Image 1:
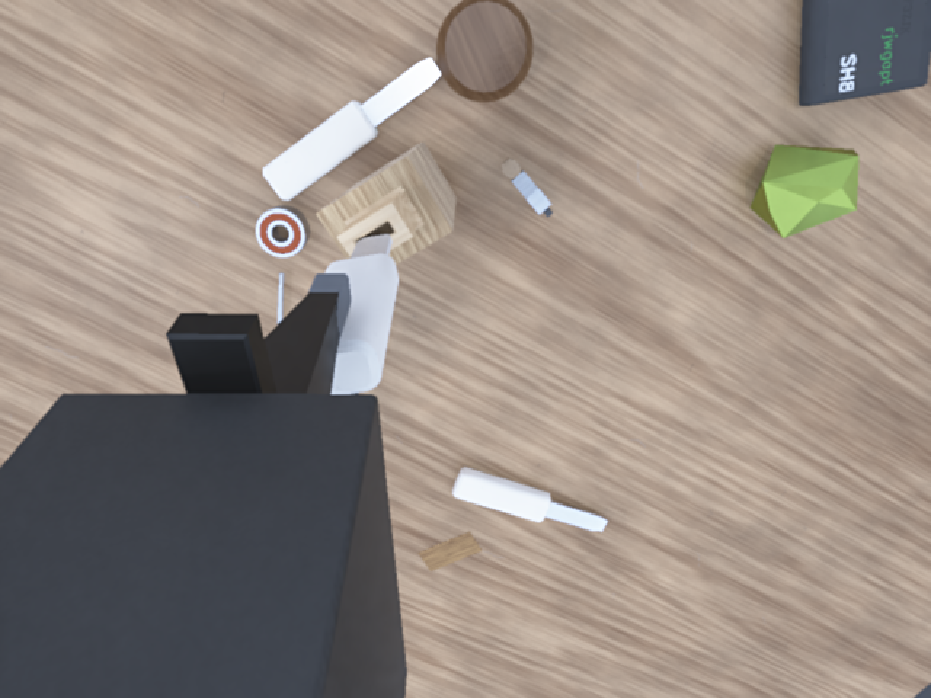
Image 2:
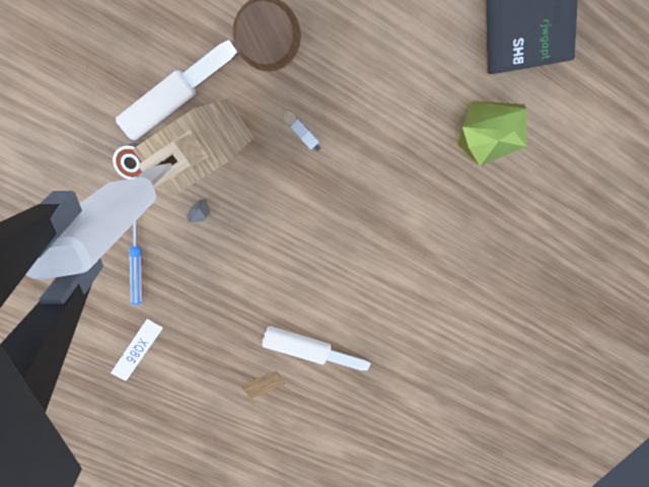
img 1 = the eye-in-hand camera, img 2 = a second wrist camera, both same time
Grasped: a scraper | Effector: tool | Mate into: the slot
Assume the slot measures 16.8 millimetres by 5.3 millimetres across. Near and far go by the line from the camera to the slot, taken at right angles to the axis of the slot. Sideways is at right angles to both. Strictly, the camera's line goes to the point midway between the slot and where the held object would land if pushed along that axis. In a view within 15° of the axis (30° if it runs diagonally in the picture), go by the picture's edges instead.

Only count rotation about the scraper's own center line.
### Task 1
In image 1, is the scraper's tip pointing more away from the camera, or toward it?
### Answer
away
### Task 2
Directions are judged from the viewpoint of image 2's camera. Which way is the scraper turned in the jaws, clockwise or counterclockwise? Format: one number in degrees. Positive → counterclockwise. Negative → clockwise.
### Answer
9
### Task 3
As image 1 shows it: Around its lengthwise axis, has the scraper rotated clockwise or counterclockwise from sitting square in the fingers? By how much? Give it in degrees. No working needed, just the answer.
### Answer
counterclockwise, 9°
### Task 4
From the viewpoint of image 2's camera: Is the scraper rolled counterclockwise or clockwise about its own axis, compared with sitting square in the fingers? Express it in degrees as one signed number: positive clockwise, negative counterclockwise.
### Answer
-9
